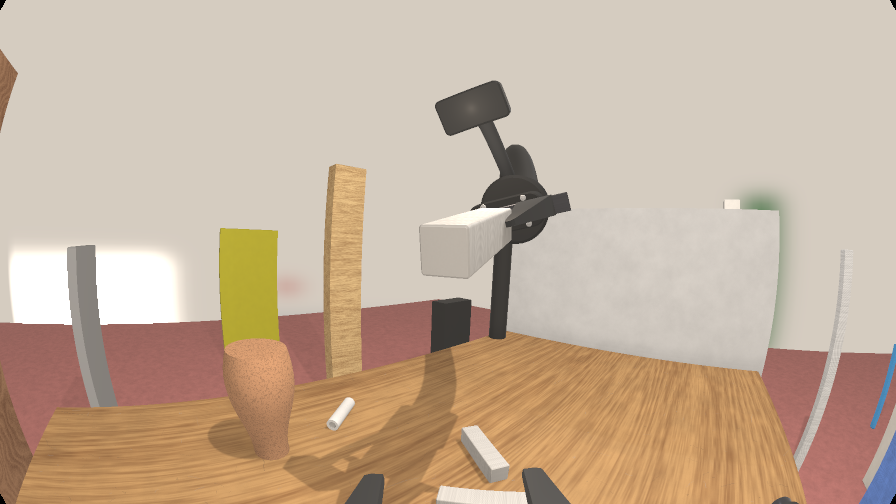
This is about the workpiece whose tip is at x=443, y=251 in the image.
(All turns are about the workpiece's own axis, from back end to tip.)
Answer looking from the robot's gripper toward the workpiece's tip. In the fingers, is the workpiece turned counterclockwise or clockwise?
Counterclockwise

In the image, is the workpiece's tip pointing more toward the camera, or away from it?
Toward

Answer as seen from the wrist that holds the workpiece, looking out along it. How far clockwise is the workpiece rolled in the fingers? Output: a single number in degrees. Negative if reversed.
-14
